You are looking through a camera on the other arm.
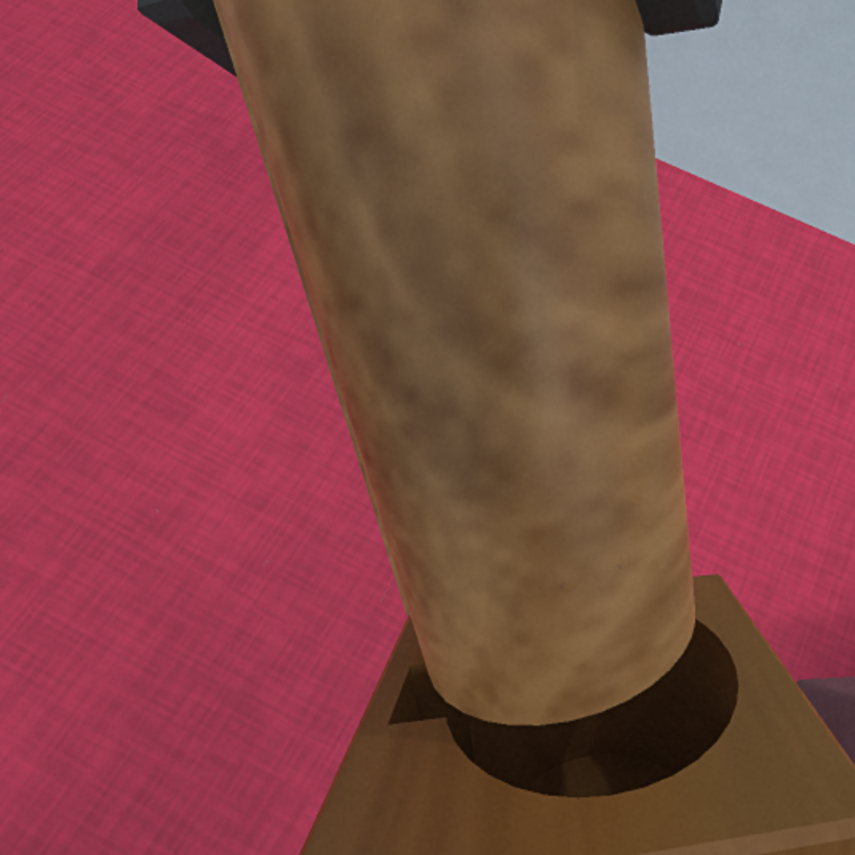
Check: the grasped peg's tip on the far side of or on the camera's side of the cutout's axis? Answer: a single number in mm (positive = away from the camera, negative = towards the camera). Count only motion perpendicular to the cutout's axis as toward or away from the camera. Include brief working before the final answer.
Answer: Tip at [564, 624], cutout at [593, 669]
Gap along the axis ≈ 3.8 mm
Pushed straight in, it lands at [566, 648]
Its miss has a component of 22.8 px away from the camera
Scale that way ≈ 4.78 px/mm
Offset = 22.8 / 4.78 = 4.8 mm
Answer: 4.8
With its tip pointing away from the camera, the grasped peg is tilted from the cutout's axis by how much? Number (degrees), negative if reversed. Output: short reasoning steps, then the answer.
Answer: If it were straight, the grasped peg would be seen about 57° from end-on
It's seen about 54° from end-on
Its tail end leans 57 - 54 = 3° towards the camera, so its tip points away from the camera
Answer: 3
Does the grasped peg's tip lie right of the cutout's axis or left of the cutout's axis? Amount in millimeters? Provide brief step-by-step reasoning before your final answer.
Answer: Tip at [564, 624], cutout at [593, 669]
Gap along the axis ≈ 3.8 mm
Pushed straight in, it lands at [566, 648]
Its miss has a component of 25.3 px left
Scale that way ≈ 7.53 px/mm
Offset = 25.3 / 7.53 = 3.4 mm
Answer: 3.4 mm left
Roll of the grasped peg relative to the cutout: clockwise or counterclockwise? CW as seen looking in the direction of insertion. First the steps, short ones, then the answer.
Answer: Across its tip, its midline runs from [451, 606] to [705, 646]
Matched to the cutout, that would run from [419, 653] to [702, 597]
So it's rolled about 30° clockwise
Answer: clockwise
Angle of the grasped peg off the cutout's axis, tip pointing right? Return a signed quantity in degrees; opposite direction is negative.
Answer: 5
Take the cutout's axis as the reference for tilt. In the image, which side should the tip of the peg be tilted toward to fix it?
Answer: Left
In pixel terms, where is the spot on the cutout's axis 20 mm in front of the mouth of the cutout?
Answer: [584, 525]
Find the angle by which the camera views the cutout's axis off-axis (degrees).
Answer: 52
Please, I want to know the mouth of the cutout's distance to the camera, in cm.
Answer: 7.0 cm
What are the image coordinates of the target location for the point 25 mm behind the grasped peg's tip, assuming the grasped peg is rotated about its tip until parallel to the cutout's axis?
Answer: [551, 445]
